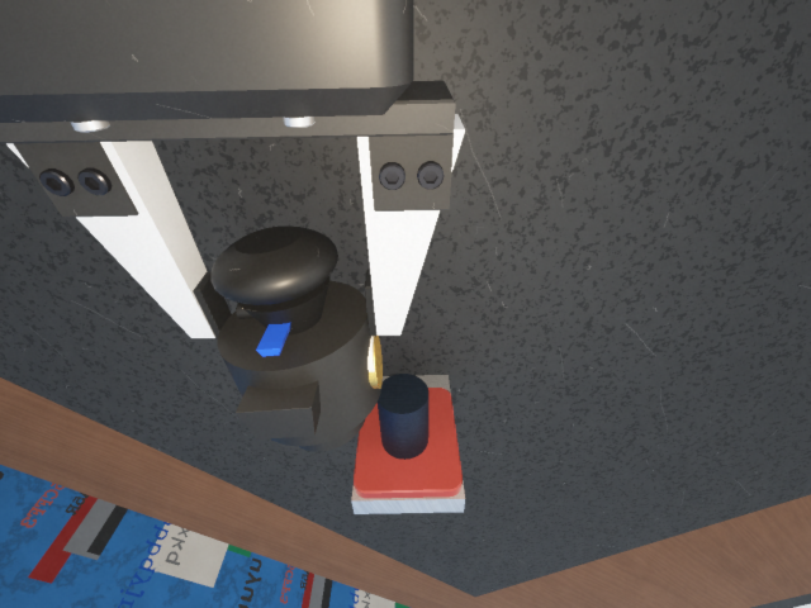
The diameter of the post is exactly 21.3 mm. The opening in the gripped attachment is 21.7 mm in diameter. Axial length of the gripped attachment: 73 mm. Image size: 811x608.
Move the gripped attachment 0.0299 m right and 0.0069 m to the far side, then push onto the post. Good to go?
Not yet. Swing the gripped attachment's back end 4 degrees right, pivoting on its leading end. Then make that move, and guide it straight on.
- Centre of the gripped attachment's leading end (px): (327, 417)
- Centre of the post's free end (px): (402, 392)
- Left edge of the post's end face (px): (376, 397)
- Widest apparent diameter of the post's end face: 52 px
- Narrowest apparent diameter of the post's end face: 40 px
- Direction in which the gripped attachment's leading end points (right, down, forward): [0.10, 0.82, 0.56]
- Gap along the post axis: 0.0014 m
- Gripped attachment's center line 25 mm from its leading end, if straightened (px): (316, 369)
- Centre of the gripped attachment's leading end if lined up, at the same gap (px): (402, 390)
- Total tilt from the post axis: 4 degrees
